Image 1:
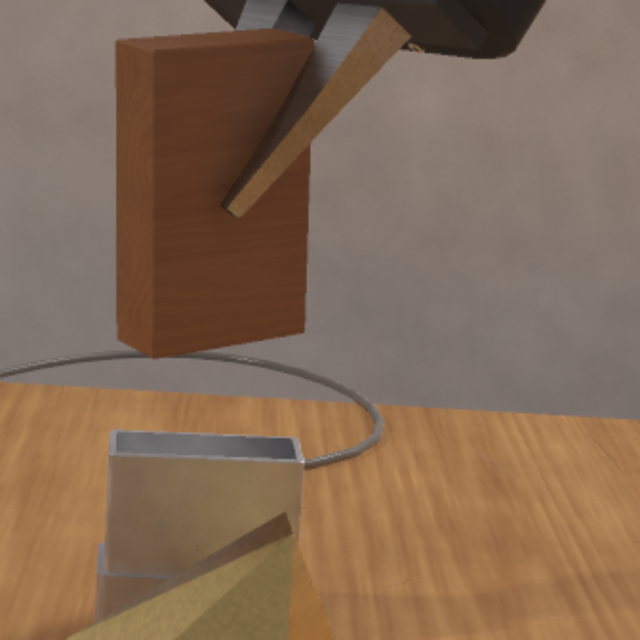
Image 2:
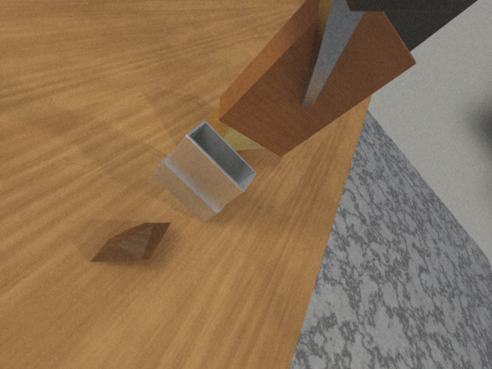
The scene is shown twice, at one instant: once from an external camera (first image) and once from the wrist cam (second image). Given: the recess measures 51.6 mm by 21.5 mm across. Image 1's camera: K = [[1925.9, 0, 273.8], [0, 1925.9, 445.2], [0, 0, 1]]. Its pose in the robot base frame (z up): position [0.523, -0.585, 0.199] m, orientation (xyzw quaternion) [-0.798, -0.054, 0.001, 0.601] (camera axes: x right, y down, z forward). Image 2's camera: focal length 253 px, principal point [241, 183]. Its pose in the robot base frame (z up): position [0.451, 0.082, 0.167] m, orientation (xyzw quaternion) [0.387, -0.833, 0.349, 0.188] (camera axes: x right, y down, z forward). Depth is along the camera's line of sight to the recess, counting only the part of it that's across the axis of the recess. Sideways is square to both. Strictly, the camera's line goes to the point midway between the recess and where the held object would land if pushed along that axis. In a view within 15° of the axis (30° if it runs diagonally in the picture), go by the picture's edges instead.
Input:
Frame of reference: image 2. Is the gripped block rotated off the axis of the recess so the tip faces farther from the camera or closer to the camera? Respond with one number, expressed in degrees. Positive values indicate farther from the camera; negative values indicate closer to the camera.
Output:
-4.4
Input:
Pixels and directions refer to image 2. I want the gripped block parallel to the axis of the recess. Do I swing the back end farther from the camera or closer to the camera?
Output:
closer
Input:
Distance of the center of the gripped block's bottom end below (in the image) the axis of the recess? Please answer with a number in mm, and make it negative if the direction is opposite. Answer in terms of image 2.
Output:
0.0
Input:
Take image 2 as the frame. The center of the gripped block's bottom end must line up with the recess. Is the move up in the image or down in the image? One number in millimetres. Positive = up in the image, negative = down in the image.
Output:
0.0
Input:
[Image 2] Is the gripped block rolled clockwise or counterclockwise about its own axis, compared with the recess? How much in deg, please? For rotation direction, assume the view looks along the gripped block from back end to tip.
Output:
29.8 deg counterclockwise
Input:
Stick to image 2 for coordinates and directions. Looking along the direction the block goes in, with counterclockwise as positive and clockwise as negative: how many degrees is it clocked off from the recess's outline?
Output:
29.8°
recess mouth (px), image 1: [205, 445]
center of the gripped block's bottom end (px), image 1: [211, 337]
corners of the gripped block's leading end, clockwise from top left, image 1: [119, 341], [265, 316], [302, 333], [153, 359]
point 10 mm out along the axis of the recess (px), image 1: [207, 411]
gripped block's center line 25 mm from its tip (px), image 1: [212, 251]
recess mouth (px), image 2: [224, 155]
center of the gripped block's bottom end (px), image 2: [251, 129]
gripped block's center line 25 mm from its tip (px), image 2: [280, 103]
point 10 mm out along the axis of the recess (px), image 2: [231, 147]
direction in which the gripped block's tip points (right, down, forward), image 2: [-0.64, 0.45, 0.62]
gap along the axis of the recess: 32.0 mm
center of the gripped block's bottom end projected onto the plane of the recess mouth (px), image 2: [224, 155]
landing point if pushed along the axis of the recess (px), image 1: [205, 445]
